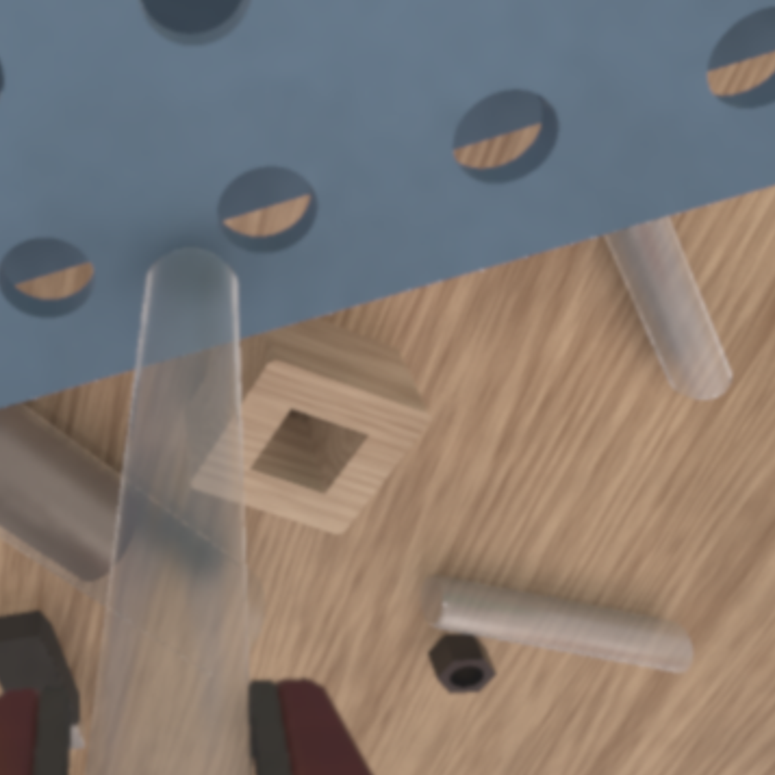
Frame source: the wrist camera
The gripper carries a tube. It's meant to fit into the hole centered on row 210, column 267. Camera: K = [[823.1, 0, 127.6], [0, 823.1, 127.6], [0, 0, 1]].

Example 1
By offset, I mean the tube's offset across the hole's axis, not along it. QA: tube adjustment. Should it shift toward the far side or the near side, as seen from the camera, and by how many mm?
Near side, 6 mm
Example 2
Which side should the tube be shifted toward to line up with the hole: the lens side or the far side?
the lens side
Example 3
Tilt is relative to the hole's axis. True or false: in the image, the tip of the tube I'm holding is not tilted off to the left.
True
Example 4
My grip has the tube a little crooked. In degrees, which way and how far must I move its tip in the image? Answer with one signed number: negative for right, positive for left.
6.9°
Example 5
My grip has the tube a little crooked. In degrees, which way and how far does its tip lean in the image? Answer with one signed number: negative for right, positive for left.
-6.9°
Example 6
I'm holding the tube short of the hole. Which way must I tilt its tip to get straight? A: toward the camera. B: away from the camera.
B
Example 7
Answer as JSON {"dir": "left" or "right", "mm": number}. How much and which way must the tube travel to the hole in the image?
{"dir": "right", "mm": 11}
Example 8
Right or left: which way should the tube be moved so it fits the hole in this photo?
right
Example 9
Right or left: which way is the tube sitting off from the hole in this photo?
left
